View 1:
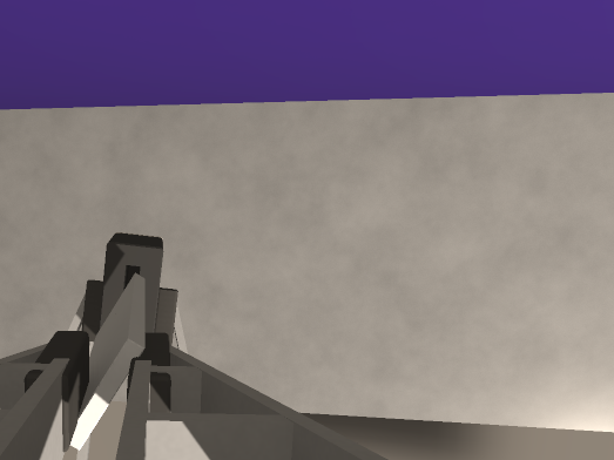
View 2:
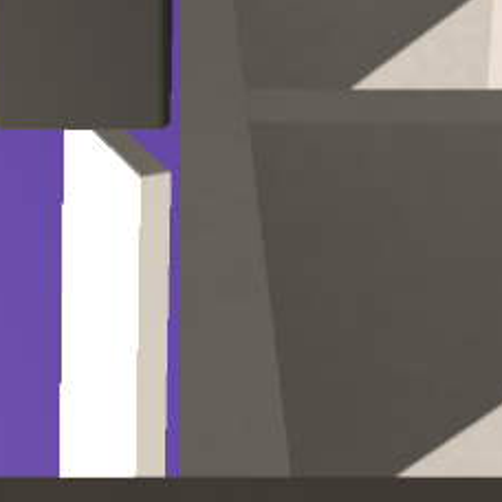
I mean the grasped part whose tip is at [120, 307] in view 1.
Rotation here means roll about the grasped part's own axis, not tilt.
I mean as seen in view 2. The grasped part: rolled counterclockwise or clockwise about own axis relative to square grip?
counterclockwise
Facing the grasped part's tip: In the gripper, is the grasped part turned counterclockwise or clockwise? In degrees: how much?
31 degrees counterclockwise
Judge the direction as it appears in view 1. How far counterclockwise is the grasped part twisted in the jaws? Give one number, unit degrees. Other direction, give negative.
-31
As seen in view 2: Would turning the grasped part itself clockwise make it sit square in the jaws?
yes
